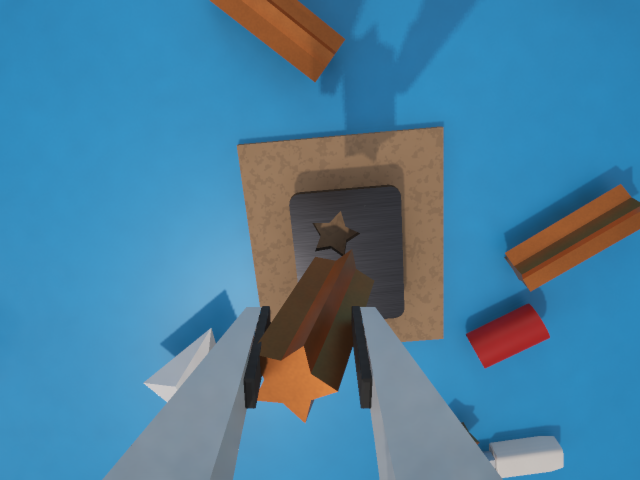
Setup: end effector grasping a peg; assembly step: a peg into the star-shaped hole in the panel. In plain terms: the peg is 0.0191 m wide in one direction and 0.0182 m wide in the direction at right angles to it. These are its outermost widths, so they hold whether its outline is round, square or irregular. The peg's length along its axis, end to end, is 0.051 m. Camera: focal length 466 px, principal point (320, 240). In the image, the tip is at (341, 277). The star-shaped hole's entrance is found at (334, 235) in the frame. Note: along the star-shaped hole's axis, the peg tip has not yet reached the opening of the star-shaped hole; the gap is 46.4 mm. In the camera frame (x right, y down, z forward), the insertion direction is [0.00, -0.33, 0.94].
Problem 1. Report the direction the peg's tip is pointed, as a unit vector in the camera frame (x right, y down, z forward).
[0.25, -0.35, 0.90]
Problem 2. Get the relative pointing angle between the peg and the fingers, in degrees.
14.4
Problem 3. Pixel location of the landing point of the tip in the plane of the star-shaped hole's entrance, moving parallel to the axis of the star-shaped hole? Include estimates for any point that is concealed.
(336, 229)
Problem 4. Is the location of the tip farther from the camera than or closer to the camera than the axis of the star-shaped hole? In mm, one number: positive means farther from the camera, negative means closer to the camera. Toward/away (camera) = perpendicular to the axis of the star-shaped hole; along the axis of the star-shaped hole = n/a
-2
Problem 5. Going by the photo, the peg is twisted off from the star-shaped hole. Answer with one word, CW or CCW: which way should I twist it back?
CCW
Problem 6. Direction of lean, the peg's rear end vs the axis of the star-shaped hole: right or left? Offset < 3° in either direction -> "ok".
left
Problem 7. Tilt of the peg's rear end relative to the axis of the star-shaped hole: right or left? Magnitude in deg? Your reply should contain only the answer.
14.4° left
